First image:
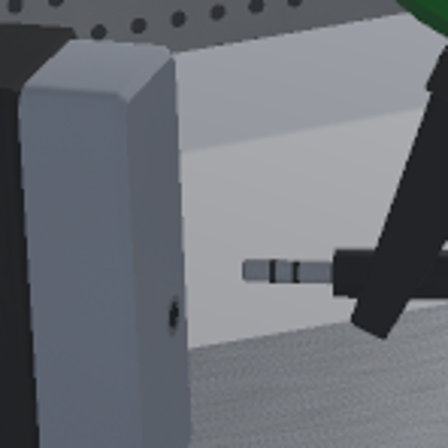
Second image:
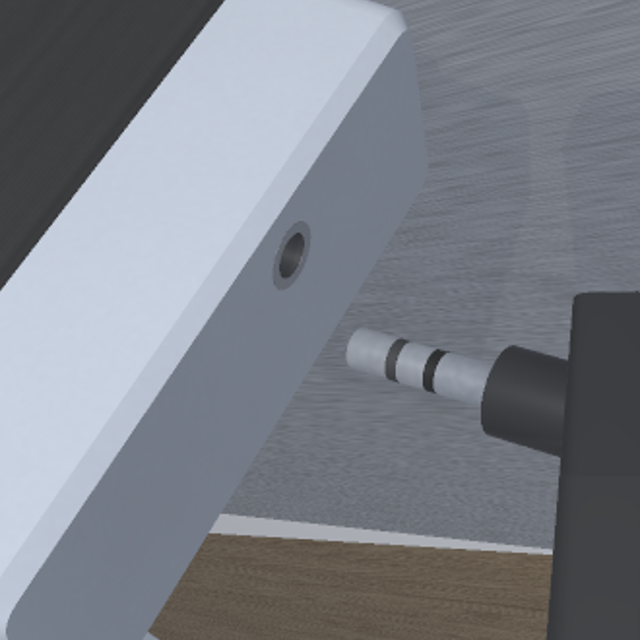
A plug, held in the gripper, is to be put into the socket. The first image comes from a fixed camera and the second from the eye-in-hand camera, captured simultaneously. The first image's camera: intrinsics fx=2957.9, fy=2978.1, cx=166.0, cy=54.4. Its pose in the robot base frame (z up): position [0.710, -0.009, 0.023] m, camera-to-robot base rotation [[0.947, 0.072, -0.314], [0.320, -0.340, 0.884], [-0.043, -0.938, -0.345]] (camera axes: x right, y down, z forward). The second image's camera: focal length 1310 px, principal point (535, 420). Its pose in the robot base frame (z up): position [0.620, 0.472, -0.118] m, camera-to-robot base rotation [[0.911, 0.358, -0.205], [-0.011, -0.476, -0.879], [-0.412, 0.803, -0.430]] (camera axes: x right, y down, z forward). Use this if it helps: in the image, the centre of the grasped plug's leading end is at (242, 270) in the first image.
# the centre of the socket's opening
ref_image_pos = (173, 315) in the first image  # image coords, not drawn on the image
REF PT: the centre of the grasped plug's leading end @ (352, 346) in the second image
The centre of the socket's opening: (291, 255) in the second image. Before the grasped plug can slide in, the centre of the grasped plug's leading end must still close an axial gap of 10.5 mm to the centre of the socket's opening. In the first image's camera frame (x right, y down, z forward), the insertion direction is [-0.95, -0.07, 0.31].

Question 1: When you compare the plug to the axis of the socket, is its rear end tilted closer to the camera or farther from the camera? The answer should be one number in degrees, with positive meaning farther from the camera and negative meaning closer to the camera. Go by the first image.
9

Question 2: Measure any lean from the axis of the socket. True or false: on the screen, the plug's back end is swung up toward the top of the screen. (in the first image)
True

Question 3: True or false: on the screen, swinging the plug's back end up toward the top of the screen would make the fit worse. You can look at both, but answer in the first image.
True

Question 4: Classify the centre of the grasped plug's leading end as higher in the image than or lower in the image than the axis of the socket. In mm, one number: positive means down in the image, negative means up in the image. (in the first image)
-7.9

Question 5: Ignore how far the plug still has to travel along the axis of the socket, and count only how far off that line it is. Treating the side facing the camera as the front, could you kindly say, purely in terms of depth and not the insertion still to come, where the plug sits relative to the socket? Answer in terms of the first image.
In front of it
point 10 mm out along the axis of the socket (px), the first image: (236, 322)
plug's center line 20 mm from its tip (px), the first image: (374, 273)
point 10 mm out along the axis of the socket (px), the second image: (392, 293)
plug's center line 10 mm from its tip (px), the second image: (458, 377)
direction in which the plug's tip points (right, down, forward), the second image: [-0.90, -0.27, 0.35]
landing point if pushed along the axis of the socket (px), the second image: (242, 303)
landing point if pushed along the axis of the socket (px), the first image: (177, 263)

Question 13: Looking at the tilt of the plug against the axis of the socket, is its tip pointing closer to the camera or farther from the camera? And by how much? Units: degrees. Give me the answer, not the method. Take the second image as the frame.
9° farther

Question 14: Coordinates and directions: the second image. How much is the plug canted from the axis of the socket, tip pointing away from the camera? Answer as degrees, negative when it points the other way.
9
